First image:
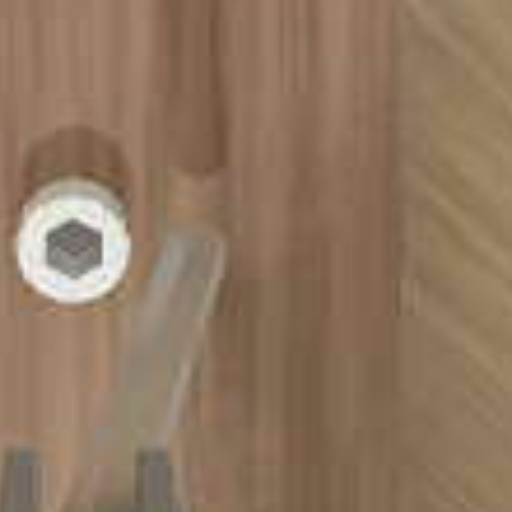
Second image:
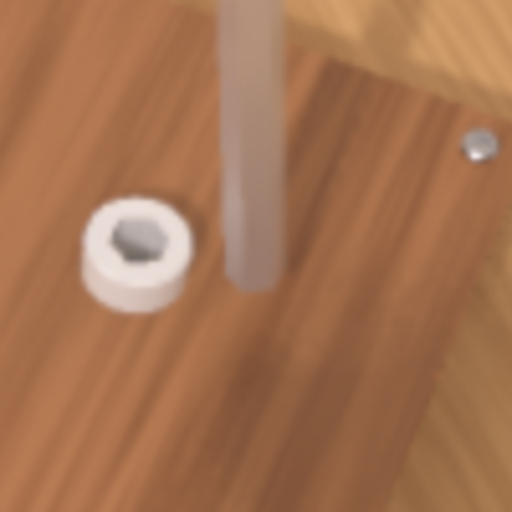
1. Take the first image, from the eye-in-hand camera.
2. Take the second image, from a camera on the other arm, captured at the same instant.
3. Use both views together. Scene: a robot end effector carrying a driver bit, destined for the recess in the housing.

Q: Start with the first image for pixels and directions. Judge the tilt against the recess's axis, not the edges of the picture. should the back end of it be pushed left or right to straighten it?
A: right

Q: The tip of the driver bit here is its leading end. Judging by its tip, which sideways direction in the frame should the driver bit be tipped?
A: Left

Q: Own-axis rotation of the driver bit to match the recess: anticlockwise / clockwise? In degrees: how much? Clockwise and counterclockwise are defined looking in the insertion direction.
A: 1° anticlockwise
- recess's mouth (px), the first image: [73, 249]
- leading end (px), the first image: [198, 246]
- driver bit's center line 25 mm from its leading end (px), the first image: [169, 330]
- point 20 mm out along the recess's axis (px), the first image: [72, 313]
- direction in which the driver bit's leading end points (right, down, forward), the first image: [0.16, -0.25, 0.96]
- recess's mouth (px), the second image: [139, 240]
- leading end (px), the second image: [254, 273]
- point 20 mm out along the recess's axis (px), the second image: [160, 131]
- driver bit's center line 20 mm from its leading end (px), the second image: [252, 156]
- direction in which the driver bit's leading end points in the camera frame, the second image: [0.15, 0.59, 0.79]
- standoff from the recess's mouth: 1.4 mm
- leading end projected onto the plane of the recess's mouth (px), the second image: [252, 280]
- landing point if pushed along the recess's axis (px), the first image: [198, 242]
